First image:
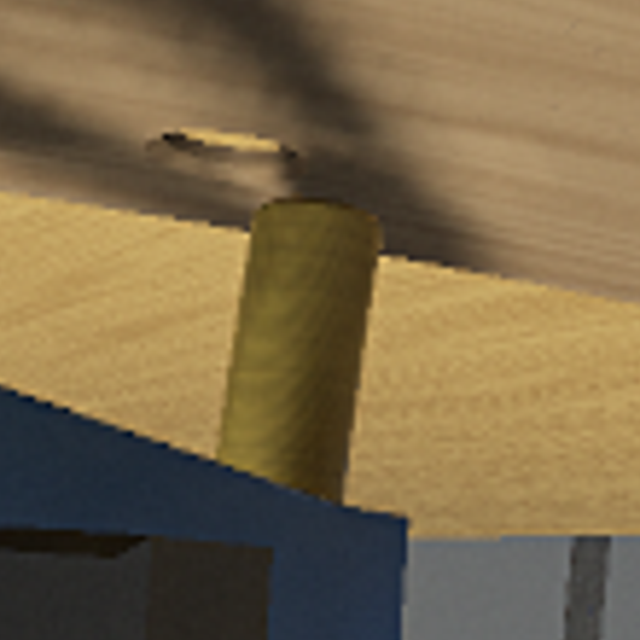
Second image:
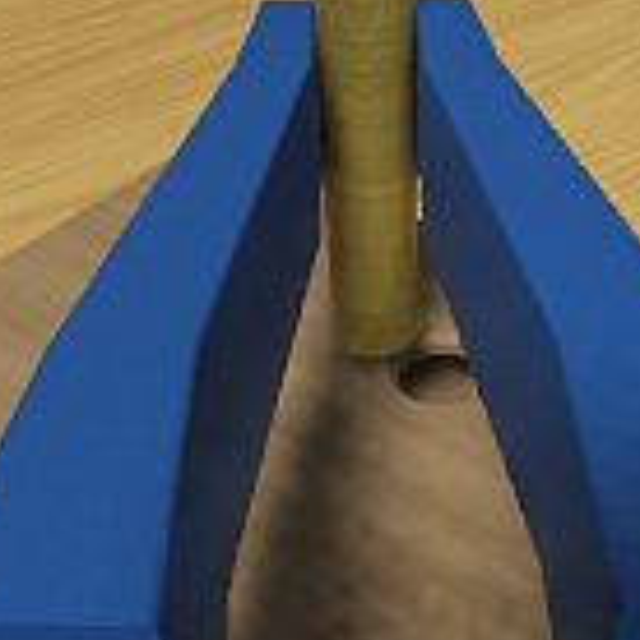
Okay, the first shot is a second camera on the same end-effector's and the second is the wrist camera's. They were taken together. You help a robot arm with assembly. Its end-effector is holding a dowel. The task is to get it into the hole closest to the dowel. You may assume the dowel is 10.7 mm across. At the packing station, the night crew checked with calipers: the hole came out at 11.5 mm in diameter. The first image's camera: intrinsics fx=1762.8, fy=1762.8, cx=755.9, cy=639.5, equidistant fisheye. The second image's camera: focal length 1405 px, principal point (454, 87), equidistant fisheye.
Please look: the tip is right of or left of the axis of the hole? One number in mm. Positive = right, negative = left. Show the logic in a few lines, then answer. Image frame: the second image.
Tip at (375, 331), hole at (443, 367)
Gap along the axis ≈ 4.4 mm
Pushed straight in, it lands at (376, 358)
Its miss has a component of 66.5 px left
Scale that way ≈ 8.02 px/mm
Offset = 66.5 / 8.02 = 8.3 mm
So: -8.3
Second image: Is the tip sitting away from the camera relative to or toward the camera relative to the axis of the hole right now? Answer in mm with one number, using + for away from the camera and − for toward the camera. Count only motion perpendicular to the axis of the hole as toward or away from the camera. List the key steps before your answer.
The second image: tip at (375, 331), hole at (443, 367)
The first image: tip at (319, 214), hole at (228, 158)
Let g be the gap along the axis, d the offset away from the second image's camera, and s the offset to the right in the second image
s ≈ -8.3 mm
In the second image it looks 4.4 mm out along the axis: 0.75 g + 0.67 d + 0.02 s = 4.4
In the first image it looks 3.5 mm out along the axis: 0.96 g + 0.24 d + 0.14 s = 3.5
Solving: g = 4.4 mm, d = 1.9 mm
So: 1.9
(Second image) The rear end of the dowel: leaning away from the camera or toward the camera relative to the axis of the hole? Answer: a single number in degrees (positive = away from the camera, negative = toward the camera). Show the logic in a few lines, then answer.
If it were straight, the dowel would be seen about 50° from end-on
It's seen about 48° from end-on
Its rear end leans 50 - 48 = 2° toward the camera, so its tip points away from the camera
So: -2
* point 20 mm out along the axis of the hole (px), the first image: (193, 393)
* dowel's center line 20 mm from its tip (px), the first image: (283, 453)
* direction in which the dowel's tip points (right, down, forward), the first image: [0.10, -0.99, 0.08]
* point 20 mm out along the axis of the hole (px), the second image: (443, 239)
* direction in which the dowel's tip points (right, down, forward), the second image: [-0.01, 0.85, 0.53]
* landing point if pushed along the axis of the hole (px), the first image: (326, 163)
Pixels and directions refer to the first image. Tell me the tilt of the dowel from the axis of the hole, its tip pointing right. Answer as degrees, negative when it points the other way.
1
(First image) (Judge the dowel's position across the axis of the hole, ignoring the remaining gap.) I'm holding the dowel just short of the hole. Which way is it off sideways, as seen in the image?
Right.
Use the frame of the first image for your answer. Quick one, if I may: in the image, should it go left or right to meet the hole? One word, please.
left
